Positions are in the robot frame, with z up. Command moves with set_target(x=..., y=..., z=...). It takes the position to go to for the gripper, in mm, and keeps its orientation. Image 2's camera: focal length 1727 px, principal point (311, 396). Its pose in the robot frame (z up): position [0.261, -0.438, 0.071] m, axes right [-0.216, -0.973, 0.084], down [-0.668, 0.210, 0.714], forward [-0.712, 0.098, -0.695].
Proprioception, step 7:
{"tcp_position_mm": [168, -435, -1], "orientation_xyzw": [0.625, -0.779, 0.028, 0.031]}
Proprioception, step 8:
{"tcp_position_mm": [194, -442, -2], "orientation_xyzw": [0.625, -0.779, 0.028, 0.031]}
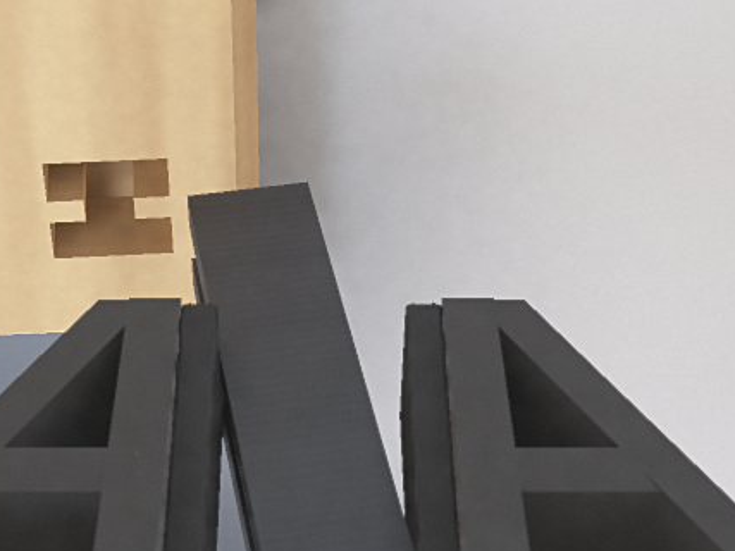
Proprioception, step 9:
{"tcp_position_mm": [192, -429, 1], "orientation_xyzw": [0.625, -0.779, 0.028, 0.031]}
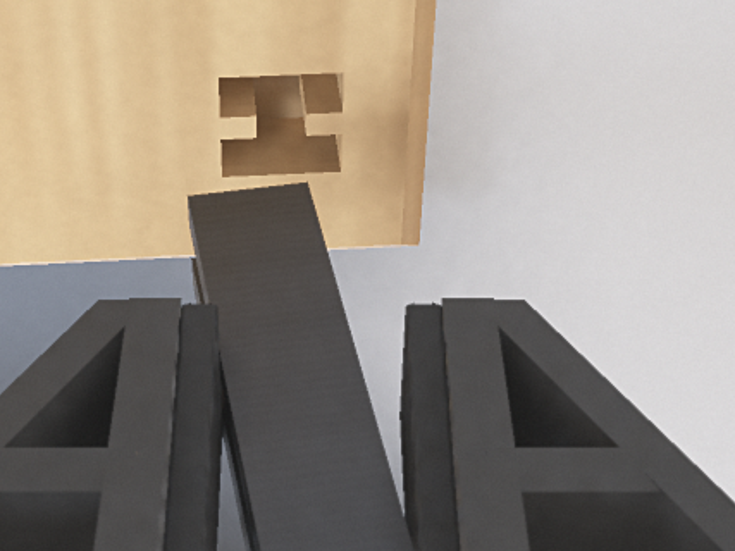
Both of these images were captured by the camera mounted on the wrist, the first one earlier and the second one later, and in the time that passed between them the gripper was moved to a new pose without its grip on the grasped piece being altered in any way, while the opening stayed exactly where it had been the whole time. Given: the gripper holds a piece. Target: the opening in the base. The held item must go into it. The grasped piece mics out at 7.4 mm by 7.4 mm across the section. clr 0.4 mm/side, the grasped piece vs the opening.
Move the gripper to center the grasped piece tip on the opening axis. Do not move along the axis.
set_target(x=191, y=-432, z=1)

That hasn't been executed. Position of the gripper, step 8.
[194, -442, -2]
